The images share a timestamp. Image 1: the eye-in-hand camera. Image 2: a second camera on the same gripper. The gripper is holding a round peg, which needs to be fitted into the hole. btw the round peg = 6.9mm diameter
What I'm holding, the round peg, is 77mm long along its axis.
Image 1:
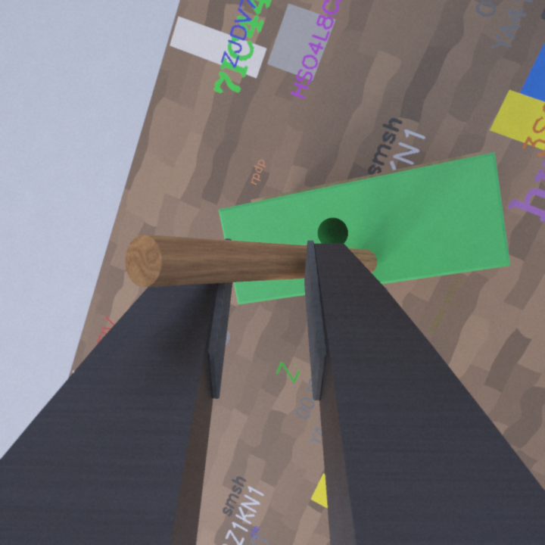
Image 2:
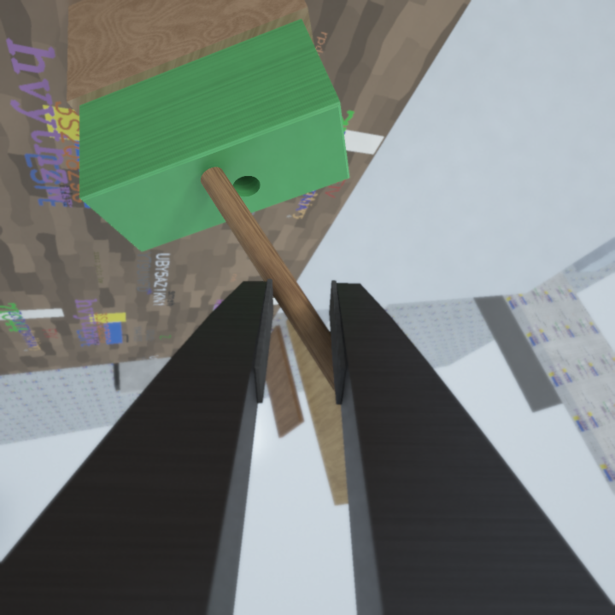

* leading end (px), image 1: (364, 262)
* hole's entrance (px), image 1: (332, 233)
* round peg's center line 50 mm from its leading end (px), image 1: (258, 261)
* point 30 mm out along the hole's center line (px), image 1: (311, 245)
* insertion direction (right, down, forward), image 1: [0.27, -0.16, 0.95]
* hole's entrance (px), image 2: (246, 186)
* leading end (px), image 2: (212, 176)
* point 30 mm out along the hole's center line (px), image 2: (268, 269)
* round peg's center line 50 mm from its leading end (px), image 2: (308, 325)
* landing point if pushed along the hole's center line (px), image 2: (211, 173)
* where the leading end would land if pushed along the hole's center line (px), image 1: (365, 261)

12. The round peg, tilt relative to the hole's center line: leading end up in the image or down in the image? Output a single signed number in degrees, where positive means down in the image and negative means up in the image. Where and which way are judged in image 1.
+7

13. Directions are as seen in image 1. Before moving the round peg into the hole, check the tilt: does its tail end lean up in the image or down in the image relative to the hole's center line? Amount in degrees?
up, 7°

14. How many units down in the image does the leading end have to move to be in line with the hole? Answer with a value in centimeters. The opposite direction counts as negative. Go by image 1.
-0.7

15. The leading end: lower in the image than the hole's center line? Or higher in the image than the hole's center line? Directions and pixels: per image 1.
lower

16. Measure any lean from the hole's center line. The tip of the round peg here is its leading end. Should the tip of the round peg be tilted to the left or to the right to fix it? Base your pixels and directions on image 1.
The tip should be tilted to the left.

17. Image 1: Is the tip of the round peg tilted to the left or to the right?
The tip is tilted to the right.
